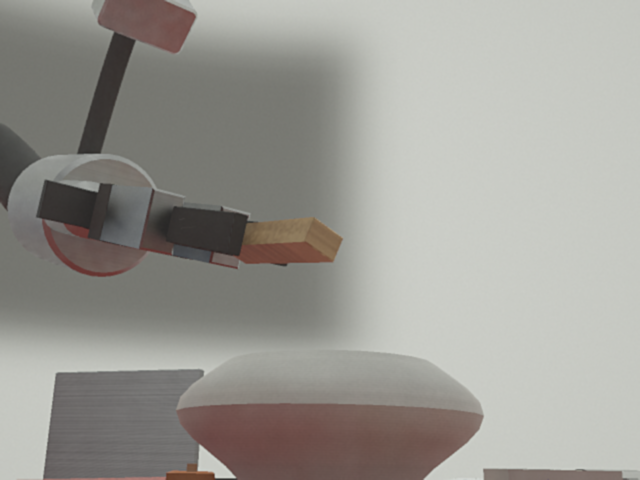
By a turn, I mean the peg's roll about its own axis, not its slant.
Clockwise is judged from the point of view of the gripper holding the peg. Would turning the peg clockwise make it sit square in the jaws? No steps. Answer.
yes
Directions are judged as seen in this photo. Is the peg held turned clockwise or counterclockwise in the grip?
clockwise
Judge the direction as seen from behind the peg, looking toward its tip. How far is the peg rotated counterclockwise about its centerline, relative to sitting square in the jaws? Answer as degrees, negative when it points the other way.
18
